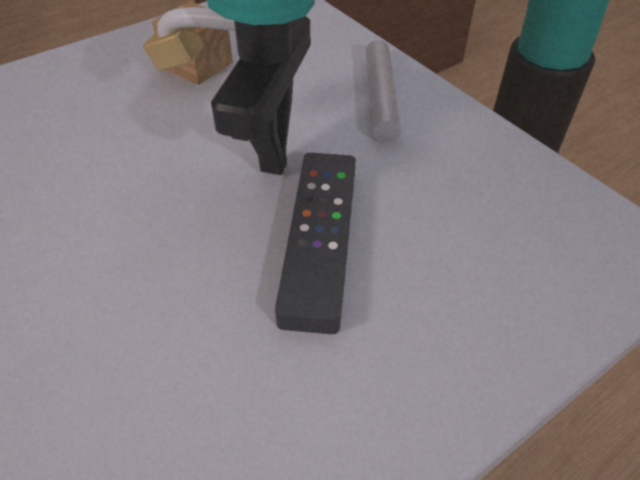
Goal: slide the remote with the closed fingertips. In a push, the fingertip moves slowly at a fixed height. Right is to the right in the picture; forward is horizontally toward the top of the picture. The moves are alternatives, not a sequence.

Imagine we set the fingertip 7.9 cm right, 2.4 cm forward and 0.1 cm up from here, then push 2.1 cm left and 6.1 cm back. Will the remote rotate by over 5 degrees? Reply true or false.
false

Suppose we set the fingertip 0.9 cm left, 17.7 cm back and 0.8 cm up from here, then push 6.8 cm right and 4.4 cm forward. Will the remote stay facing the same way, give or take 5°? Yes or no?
No

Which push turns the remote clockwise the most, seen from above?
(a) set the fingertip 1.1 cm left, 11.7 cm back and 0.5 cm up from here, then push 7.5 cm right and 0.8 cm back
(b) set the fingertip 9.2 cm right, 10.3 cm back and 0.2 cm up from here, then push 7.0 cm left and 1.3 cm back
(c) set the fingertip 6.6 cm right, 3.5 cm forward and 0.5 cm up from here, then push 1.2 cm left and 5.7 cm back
(b)
